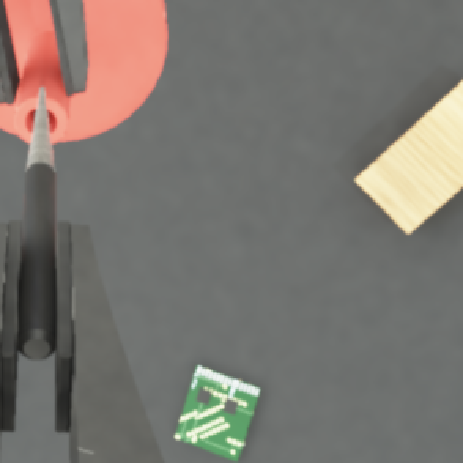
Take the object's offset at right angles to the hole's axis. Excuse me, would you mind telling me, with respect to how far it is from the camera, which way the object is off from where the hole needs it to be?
Too near the camera
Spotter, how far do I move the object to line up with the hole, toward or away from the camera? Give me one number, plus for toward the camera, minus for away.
-9.6 mm
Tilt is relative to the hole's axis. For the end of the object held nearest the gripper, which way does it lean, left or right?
right
